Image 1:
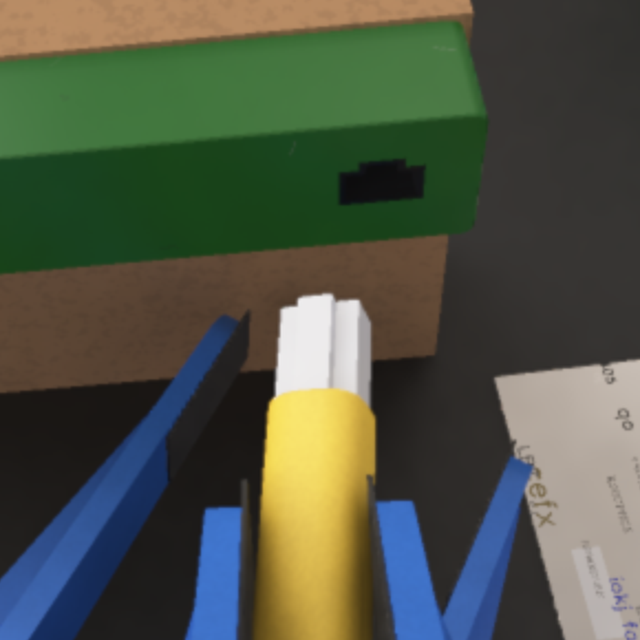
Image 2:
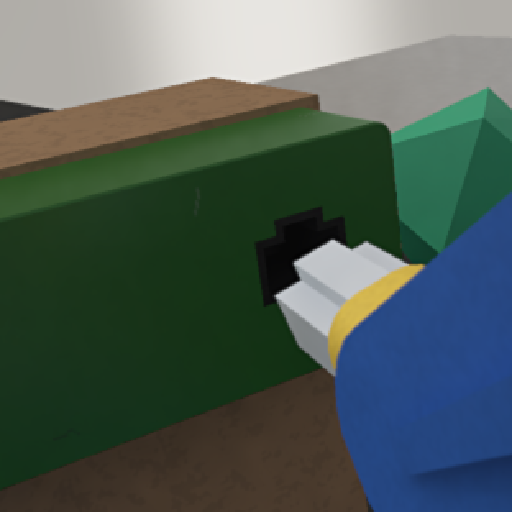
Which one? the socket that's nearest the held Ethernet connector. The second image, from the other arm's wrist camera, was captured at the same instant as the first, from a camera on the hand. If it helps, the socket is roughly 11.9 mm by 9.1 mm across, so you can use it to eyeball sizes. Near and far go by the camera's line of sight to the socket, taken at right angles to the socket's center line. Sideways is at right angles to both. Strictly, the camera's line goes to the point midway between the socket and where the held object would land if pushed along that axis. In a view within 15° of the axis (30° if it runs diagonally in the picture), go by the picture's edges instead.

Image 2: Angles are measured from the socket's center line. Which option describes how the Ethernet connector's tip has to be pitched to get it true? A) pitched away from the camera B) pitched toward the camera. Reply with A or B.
B

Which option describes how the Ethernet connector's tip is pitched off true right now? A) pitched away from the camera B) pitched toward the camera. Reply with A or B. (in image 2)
A

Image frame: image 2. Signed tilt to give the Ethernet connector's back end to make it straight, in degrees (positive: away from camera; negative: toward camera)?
+7°

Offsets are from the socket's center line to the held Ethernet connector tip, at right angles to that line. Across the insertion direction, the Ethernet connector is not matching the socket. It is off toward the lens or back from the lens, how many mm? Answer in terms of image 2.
Toward the lens, 13 mm.

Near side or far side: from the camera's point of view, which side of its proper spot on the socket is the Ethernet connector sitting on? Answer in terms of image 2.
Near side

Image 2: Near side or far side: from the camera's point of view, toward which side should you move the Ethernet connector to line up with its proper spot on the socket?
Far side

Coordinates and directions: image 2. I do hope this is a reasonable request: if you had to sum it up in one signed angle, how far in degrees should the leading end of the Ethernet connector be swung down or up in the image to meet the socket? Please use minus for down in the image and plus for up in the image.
-5°

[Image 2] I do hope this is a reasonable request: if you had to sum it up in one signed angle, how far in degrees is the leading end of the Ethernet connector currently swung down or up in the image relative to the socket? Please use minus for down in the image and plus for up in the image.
+5°

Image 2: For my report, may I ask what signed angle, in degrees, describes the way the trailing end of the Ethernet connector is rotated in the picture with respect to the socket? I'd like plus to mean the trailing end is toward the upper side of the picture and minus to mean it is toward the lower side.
-5°

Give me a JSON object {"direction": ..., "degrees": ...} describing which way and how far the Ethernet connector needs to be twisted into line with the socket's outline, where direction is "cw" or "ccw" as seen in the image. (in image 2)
{"direction": "cw", "degrees": 17}
